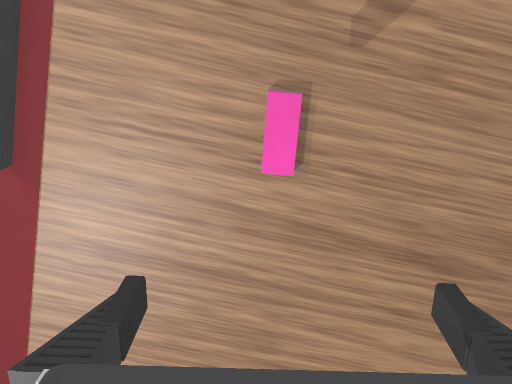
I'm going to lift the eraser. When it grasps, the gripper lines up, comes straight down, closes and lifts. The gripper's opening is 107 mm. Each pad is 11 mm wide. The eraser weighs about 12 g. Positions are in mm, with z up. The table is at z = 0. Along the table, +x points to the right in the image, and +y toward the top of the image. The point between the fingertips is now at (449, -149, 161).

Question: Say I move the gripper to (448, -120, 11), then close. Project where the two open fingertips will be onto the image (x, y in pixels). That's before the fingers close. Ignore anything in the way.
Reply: (198, 134) and (360, 137)

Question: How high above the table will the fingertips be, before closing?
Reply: 11 mm

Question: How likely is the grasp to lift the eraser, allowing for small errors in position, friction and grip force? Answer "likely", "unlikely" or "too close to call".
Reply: too close to call

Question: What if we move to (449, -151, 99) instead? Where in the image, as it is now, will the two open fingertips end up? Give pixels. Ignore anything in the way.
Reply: (177, 231) and (390, 236)

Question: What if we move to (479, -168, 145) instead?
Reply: (231, 312) and (488, 319)

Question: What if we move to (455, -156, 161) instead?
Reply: (163, 308) and (446, 315)

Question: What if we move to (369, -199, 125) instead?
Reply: (10, 340) and (228, 346)

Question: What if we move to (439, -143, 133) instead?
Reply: (138, 245) and (389, 251)
